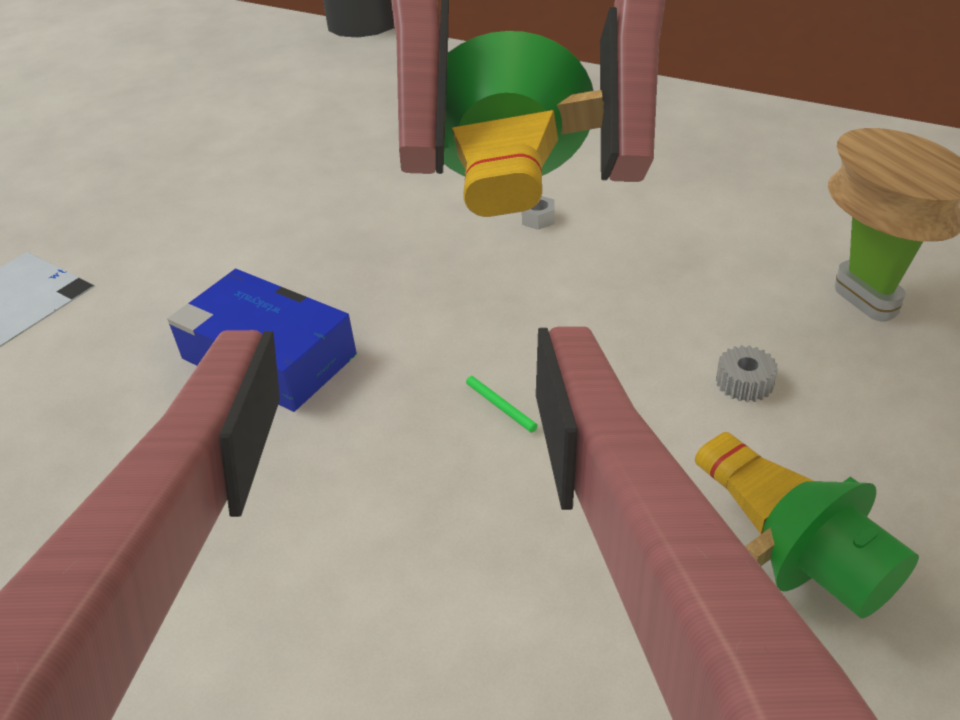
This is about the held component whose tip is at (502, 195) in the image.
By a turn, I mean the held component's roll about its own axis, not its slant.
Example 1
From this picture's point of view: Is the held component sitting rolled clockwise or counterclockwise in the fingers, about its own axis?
counterclockwise
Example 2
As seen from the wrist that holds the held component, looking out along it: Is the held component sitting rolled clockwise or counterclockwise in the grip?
clockwise
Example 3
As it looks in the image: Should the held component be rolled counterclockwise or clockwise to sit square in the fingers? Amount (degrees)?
clockwise, 14 degrees
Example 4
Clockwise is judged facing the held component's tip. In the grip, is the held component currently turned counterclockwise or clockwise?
counterclockwise
